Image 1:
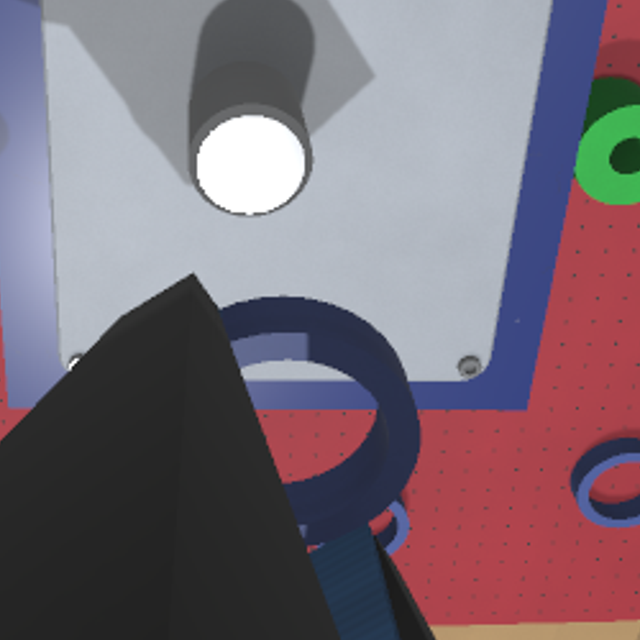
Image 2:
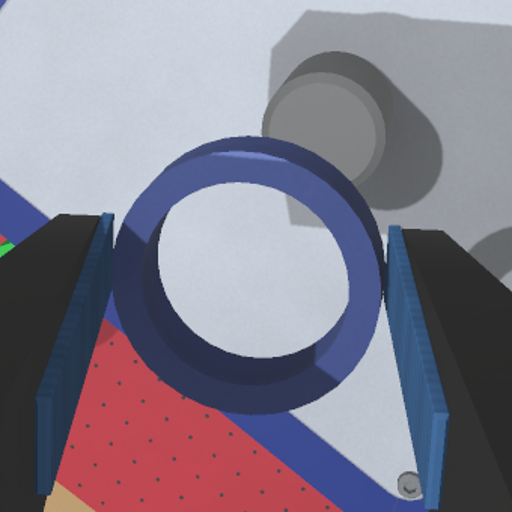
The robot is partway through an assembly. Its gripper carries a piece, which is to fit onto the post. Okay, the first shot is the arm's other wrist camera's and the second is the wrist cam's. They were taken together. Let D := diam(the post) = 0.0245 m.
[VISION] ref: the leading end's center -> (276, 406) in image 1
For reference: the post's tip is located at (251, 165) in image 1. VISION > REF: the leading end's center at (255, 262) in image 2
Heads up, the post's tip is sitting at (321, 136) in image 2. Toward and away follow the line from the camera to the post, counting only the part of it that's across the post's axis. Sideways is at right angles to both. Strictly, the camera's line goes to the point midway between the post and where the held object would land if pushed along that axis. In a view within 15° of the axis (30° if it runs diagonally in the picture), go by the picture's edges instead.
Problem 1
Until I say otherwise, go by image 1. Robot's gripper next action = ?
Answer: Move the piece 0.9 mm to the right. Then guide it straight on.
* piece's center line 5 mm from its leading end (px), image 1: (280, 431)
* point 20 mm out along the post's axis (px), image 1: (257, 215)
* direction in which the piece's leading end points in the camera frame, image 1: [-0.02, -0.43, 0.90]
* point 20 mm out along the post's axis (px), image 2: (307, 164)
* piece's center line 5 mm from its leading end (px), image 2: (247, 276)
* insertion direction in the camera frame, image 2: [0.16, -0.13, 0.98]
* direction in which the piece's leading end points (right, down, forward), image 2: [0.16, -0.13, 0.98]
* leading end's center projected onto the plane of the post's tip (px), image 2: (322, 131)
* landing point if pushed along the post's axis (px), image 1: (246, 167)
